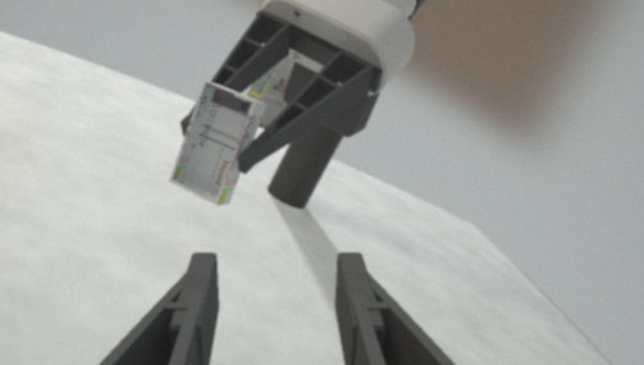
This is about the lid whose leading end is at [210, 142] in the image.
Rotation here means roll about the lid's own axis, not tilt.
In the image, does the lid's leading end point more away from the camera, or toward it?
toward

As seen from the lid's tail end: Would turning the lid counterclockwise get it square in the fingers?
yes

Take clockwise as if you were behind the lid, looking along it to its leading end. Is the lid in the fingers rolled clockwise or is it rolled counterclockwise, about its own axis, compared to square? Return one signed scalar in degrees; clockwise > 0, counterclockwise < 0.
+7
